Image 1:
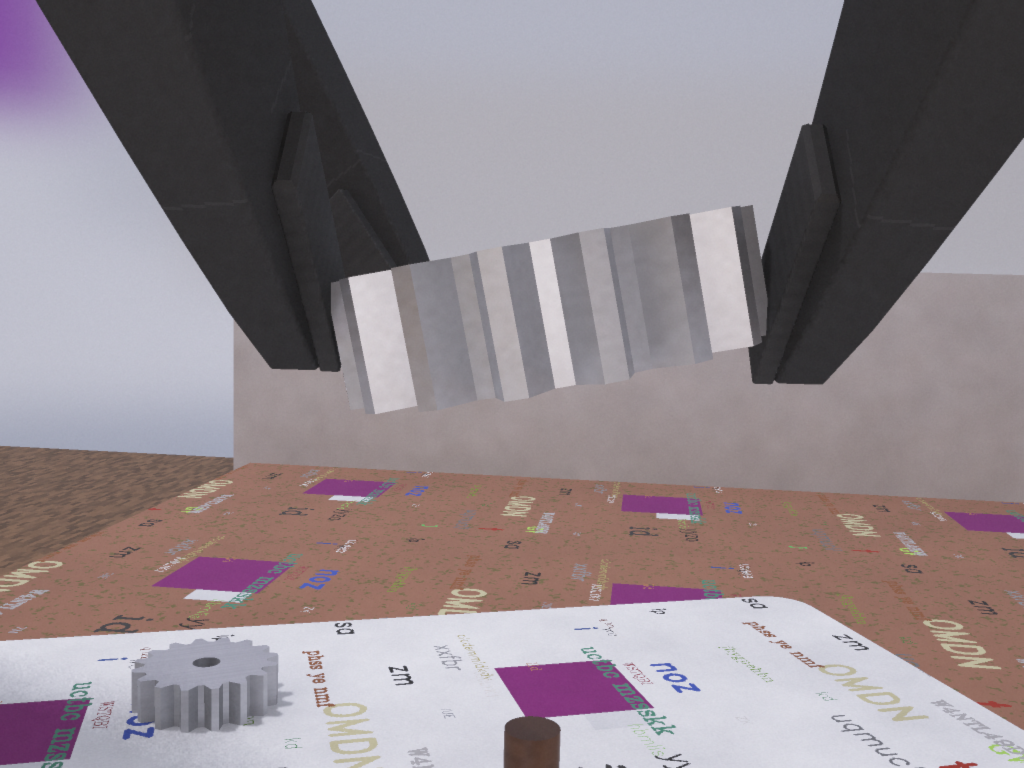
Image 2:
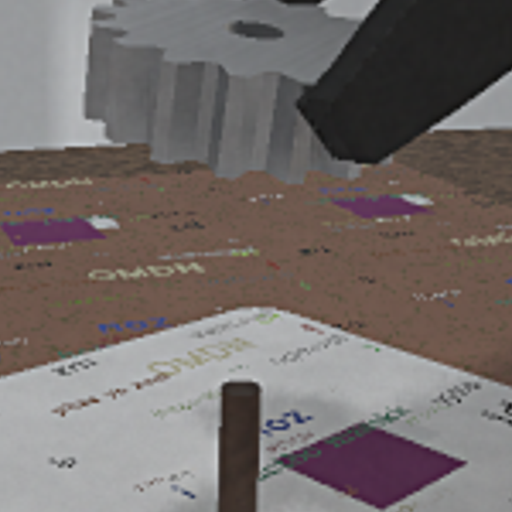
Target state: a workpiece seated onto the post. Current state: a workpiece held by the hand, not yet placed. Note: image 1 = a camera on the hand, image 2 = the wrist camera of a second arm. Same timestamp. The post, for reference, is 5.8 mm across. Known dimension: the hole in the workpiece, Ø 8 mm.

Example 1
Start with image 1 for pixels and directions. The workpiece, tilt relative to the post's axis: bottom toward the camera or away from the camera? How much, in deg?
Away, 0.7°
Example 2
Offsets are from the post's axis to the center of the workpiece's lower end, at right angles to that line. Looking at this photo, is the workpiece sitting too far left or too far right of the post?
It's sitting too far right.
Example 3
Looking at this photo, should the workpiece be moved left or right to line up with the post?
It should be moved left.
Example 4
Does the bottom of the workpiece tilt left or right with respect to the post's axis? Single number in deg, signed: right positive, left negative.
11.9
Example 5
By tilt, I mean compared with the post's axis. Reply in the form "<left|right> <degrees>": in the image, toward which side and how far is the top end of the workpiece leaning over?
left 11.9
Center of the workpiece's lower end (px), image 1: (558, 367)
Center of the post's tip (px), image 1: (532, 728)
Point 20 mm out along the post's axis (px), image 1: (538, 538)
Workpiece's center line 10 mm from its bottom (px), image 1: (540, 268)
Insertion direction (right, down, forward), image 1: [-0.03, 0.99, 0.10]
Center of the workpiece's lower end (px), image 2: (241, 119)
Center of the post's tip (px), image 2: (241, 387)
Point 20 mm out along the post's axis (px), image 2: (245, 249)
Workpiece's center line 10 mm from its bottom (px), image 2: (251, 46)
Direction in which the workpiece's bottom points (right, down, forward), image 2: [-0.13, 0.89, 0.43]
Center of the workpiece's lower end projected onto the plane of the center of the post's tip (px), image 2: (234, 384)
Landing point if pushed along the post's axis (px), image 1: (547, 727)
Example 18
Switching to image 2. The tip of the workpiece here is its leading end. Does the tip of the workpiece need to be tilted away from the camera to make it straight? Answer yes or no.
no
